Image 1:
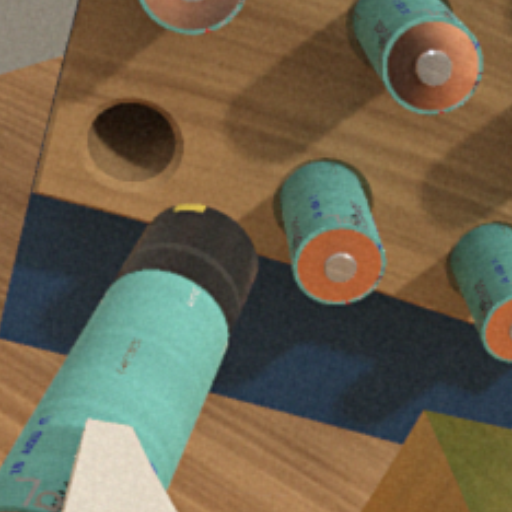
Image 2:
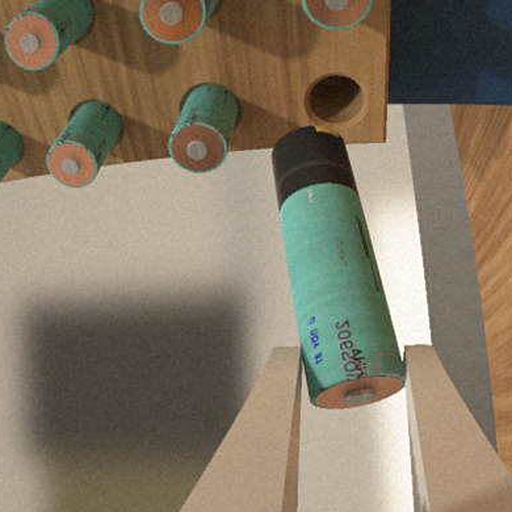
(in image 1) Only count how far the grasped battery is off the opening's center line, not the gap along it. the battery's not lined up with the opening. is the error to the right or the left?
to the right
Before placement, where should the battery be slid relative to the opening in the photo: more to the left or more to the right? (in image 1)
It should be slid more to the left.
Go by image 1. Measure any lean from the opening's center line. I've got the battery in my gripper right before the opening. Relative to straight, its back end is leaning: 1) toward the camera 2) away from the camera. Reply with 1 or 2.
2
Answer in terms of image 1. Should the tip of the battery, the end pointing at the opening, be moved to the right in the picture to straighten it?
No
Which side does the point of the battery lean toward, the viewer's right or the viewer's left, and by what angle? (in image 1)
The viewer's right, 16°
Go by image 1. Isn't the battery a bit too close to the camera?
Yes
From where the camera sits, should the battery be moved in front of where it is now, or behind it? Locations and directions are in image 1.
behind
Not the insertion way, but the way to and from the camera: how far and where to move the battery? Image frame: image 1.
6.9 mm farther from the camera
